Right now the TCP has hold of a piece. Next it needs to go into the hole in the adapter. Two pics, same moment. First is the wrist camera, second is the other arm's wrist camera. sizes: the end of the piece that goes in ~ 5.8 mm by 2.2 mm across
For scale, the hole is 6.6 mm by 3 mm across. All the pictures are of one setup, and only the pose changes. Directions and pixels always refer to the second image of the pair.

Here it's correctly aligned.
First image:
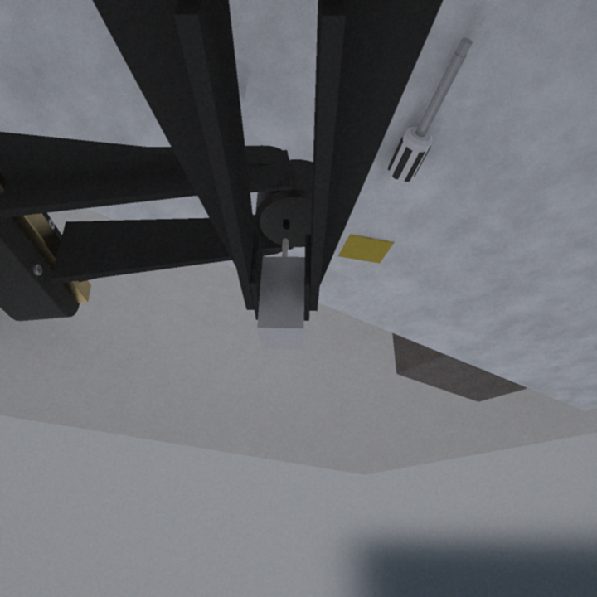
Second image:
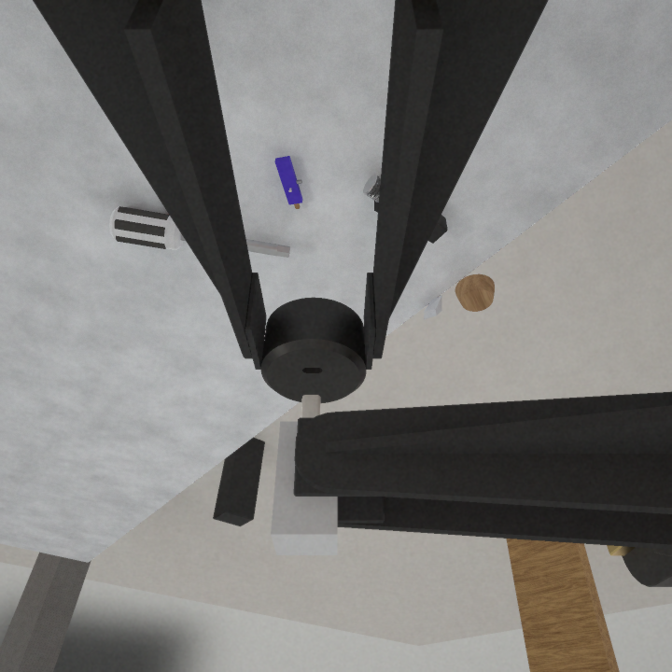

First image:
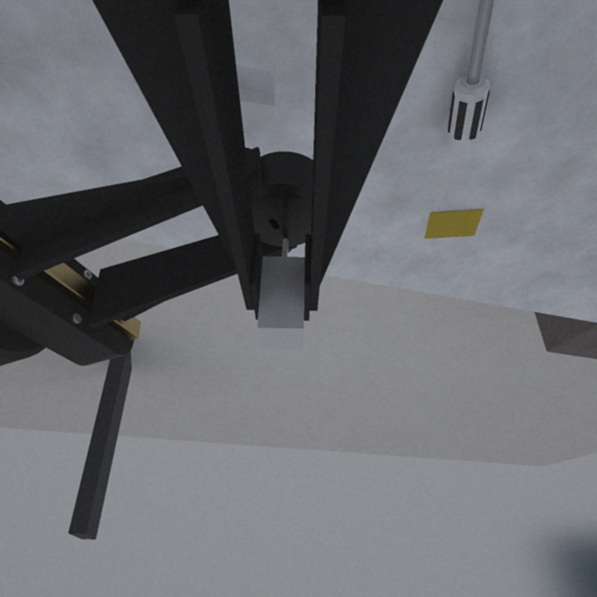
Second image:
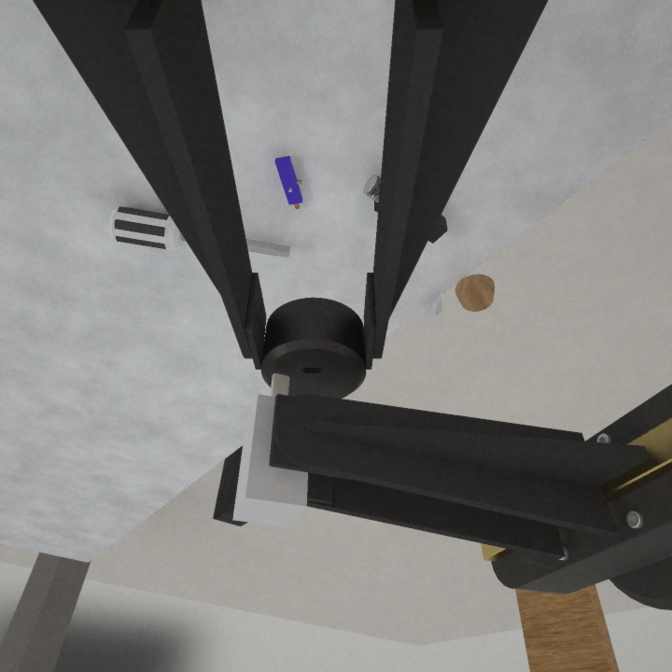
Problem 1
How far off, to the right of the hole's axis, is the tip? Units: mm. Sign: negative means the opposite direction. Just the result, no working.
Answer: -10.1
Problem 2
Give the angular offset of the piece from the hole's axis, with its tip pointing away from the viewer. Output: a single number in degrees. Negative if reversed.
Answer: 0
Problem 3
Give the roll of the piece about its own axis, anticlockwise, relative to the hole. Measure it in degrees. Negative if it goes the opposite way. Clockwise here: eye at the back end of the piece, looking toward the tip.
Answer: -20
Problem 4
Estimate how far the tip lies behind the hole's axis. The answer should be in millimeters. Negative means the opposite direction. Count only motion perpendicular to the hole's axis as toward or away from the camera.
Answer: 1.9
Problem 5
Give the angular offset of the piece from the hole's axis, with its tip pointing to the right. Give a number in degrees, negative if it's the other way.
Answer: 0
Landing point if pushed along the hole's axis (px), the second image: [281, 372]

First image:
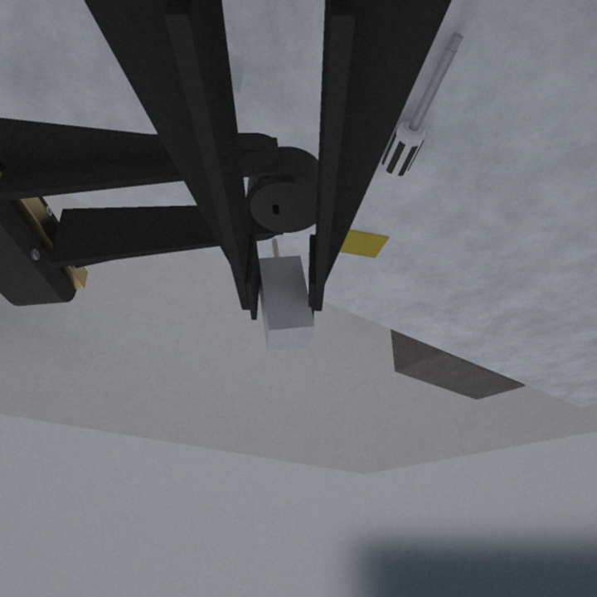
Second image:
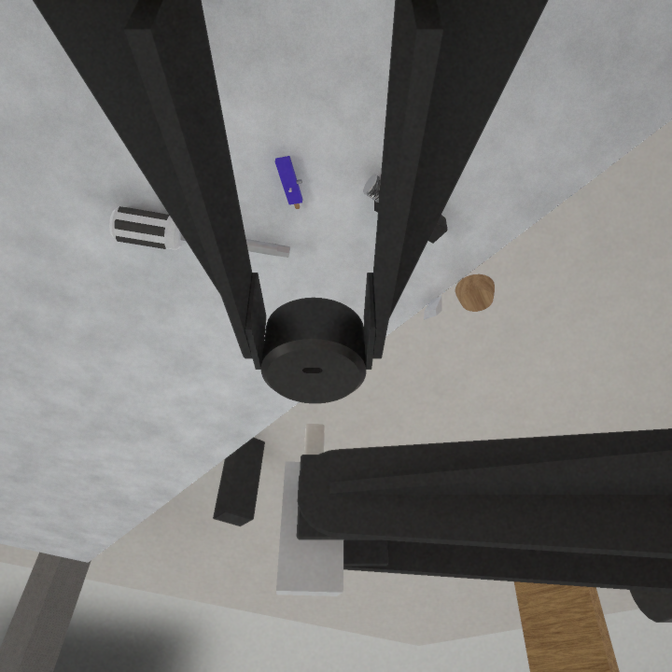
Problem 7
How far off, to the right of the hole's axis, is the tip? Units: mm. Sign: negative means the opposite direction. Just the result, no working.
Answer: 1.5
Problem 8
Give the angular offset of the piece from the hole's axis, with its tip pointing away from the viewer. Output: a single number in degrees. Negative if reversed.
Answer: -10
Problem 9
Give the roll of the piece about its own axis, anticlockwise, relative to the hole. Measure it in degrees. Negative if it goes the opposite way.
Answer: -6
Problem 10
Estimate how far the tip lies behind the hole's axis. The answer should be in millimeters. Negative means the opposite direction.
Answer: 0.1
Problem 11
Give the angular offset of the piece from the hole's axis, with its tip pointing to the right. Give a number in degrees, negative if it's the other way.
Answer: 0
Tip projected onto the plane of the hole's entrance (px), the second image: [316, 370]

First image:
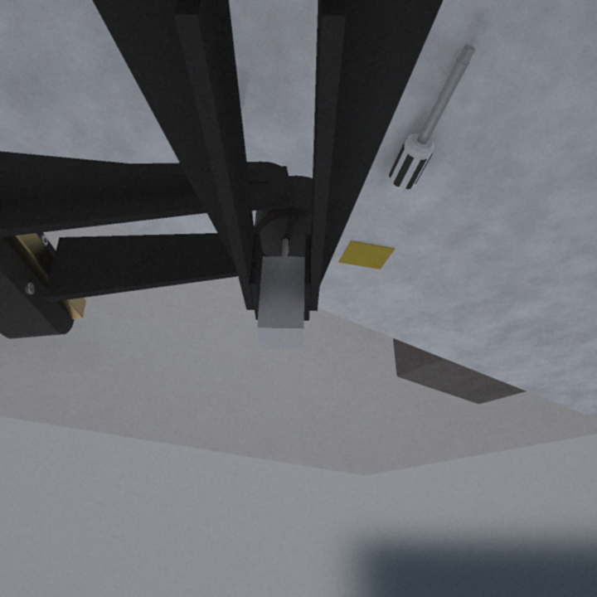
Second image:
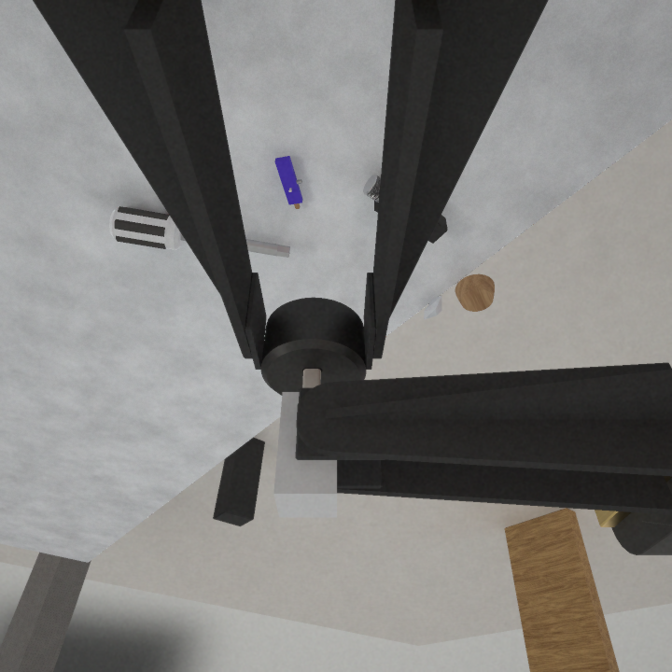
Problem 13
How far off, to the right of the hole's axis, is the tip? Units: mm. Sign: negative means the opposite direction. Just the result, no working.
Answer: -0.1
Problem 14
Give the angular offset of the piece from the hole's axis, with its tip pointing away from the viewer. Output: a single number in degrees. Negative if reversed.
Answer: 0
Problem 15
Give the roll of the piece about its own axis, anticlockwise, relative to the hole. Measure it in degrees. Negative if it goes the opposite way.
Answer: 0
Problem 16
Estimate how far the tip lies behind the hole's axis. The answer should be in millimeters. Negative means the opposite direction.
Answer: -0.1
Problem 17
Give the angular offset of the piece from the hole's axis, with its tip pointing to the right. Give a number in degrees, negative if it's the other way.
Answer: 0
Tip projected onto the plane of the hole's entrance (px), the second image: [312, 370]

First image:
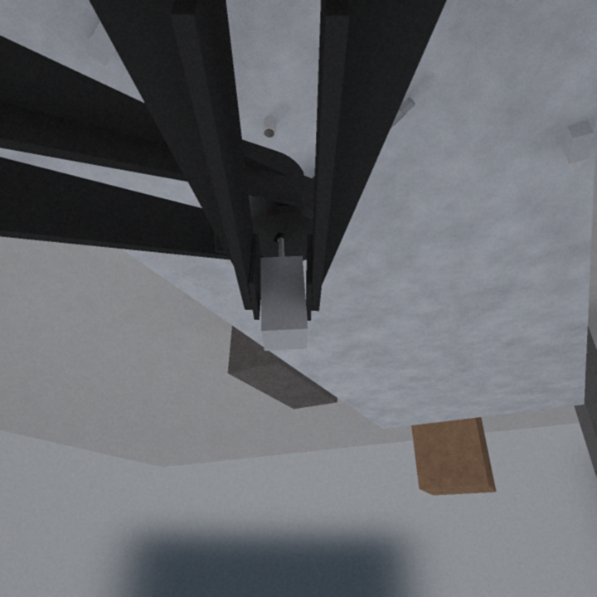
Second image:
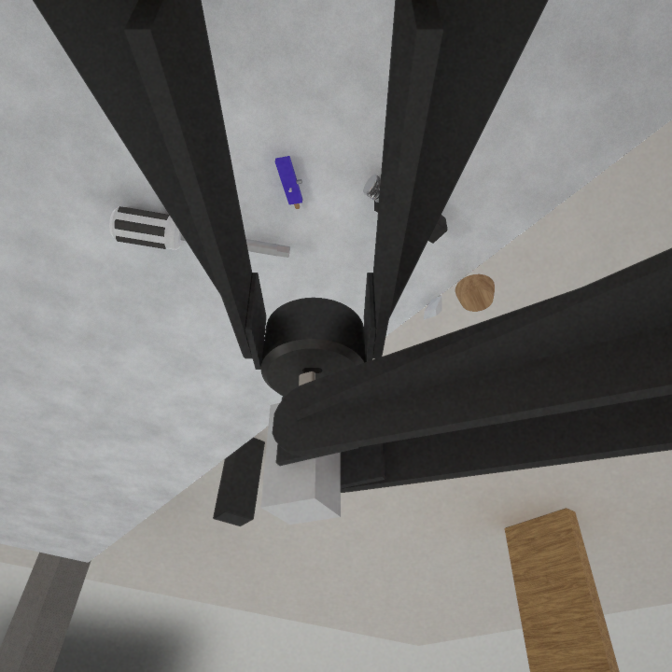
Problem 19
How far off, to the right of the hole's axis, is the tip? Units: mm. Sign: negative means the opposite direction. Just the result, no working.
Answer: -1.6
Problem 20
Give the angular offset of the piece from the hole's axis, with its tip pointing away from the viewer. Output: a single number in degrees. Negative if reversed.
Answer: -3
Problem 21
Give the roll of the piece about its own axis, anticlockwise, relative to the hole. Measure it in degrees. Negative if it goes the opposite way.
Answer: 25
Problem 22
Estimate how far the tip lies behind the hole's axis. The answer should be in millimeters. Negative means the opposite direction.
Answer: 2.0
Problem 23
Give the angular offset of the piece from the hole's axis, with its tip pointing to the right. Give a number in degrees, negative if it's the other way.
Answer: 0
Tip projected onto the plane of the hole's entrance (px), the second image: [307, 373]

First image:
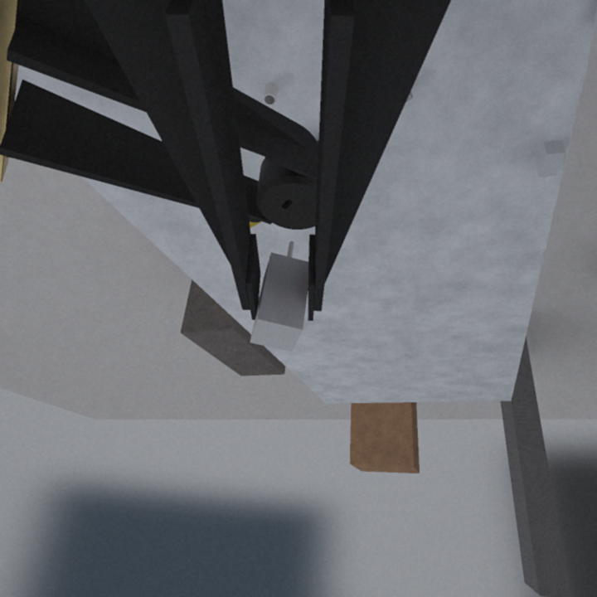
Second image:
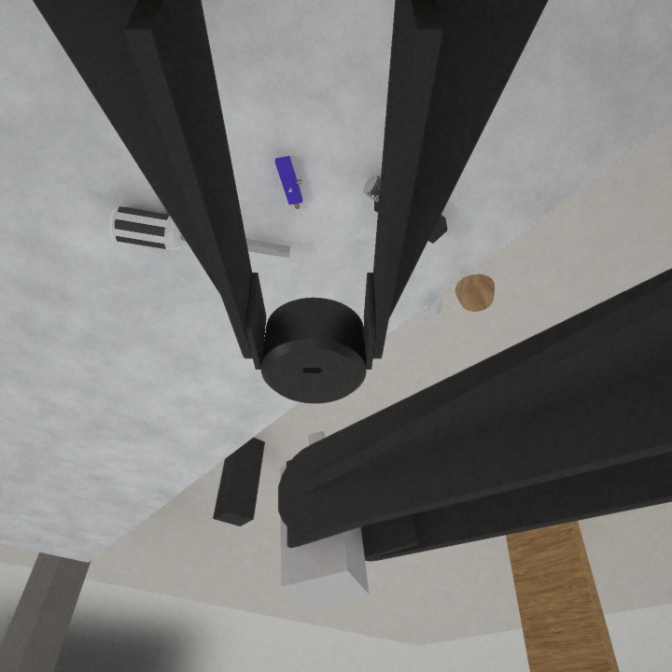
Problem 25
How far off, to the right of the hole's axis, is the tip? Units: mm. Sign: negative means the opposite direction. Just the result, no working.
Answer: 1.8
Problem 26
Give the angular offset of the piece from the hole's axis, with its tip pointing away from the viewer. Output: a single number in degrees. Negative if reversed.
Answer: 7
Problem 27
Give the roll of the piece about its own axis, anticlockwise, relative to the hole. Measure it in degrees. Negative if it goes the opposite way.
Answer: 20
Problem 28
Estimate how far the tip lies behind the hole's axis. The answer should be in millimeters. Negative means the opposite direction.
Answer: 2.6
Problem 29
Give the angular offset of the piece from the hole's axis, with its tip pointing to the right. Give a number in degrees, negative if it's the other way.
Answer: -5
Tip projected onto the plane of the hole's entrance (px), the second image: [317, 375]
